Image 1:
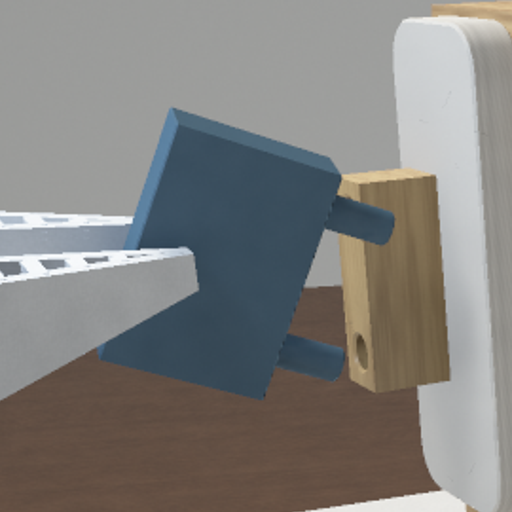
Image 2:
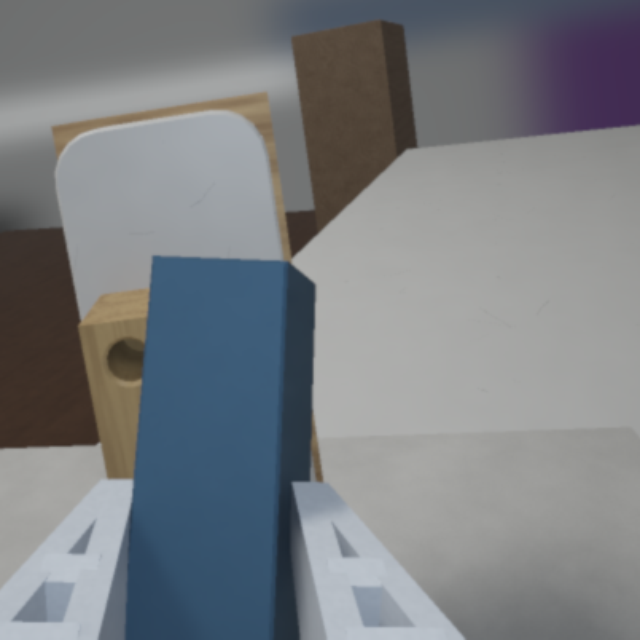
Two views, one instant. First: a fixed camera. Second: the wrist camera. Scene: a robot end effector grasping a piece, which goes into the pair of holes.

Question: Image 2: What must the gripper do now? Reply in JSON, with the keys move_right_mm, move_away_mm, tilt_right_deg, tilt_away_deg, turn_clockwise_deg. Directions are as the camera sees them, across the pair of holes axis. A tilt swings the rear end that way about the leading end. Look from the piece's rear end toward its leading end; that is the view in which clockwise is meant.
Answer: {"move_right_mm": -24.8, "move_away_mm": 8.9, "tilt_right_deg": 13, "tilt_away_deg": 20, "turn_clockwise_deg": -10}
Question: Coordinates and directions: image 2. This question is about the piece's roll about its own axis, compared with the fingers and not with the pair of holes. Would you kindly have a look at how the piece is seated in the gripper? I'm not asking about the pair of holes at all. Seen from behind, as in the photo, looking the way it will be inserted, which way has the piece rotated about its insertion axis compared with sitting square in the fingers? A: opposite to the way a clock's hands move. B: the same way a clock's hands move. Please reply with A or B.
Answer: B
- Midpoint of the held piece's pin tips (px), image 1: [364, 298]
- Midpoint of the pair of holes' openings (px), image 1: [354, 284]
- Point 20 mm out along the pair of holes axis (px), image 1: [273, 295]
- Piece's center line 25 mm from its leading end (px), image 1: [256, 267]
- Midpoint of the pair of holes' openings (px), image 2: [143, 443]
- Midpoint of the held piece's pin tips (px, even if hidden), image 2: [275, 438]
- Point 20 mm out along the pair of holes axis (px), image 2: [123, 508]
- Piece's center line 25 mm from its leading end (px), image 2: [249, 464]
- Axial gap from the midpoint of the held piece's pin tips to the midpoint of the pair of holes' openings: 7.5 mm
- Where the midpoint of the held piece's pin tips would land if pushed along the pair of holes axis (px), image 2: [273, 417]
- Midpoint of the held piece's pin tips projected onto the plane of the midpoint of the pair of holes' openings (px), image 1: [395, 293]
